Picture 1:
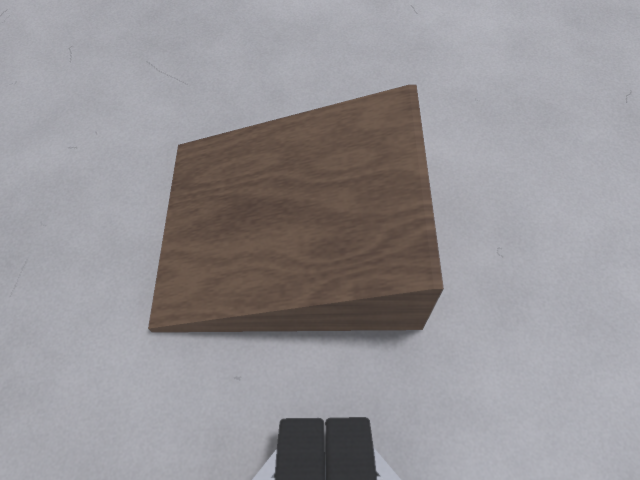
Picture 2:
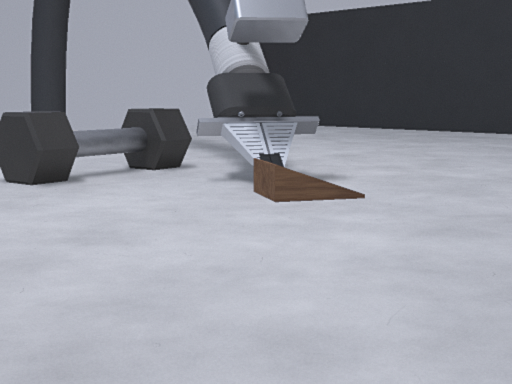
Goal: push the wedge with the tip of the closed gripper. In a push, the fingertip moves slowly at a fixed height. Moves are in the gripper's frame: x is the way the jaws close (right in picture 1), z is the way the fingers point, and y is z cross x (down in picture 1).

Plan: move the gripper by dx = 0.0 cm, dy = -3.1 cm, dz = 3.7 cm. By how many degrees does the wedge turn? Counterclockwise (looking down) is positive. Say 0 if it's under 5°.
0
